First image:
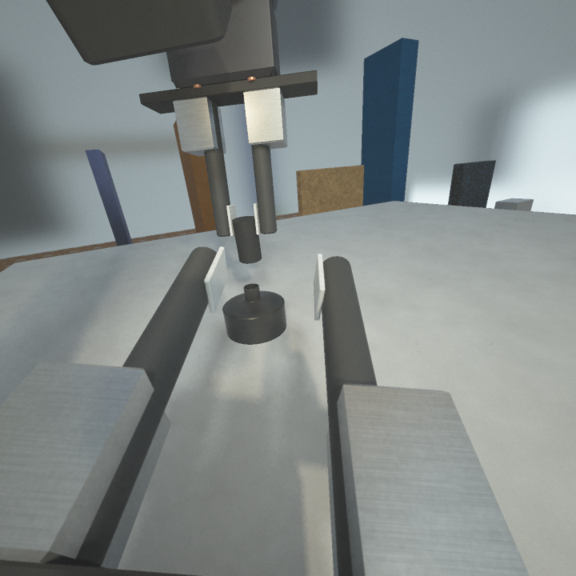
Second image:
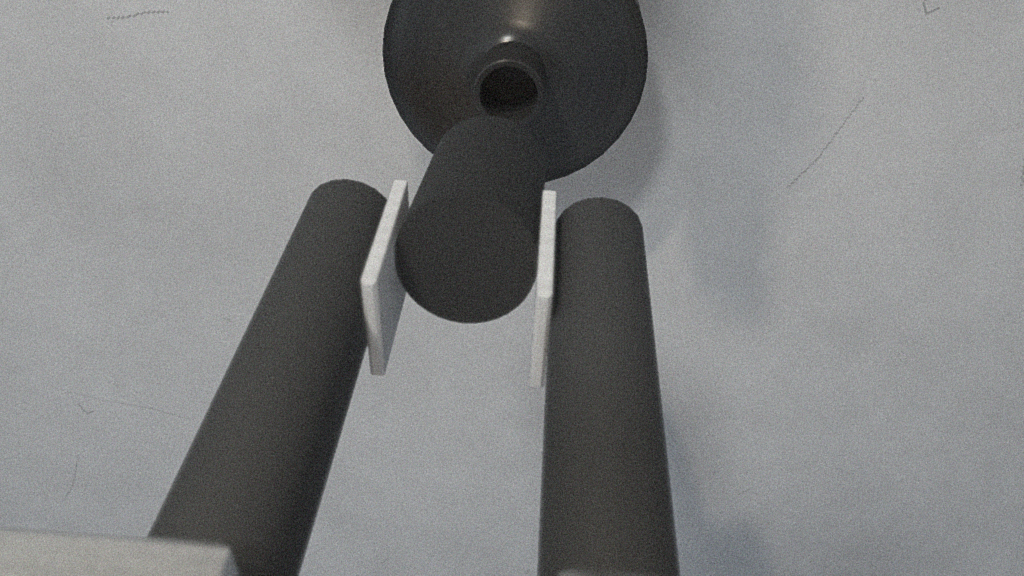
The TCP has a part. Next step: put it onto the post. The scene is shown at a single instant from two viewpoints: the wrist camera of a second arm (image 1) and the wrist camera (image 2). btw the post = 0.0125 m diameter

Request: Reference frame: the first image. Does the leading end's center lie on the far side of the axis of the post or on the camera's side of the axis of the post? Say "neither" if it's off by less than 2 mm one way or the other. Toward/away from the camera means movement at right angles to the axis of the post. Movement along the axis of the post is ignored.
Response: far side
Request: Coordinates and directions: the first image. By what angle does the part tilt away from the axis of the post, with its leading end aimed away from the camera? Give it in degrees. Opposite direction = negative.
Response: +5
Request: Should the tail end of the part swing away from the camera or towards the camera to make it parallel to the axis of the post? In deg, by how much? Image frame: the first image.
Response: away, 5°
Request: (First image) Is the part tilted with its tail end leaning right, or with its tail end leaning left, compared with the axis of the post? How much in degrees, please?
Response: left, 1°
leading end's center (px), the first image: [250, 259]
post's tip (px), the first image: [251, 286]
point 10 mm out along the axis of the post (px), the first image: [249, 274]
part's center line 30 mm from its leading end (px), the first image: [244, 221]
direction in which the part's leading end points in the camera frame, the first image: [0.08, 0.87, 0.48]
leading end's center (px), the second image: [489, 170]
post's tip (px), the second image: [508, 95]
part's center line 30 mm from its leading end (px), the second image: [467, 256]
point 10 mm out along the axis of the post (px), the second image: [504, 117]
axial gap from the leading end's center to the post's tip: 21.1 mm
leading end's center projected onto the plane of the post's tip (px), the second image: [499, 118]
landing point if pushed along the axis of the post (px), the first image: [254, 284]
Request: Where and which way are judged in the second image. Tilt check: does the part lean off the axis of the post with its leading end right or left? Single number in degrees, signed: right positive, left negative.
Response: +1
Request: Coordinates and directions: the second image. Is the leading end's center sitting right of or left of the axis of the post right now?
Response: left
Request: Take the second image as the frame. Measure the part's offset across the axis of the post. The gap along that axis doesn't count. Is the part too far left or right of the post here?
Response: left
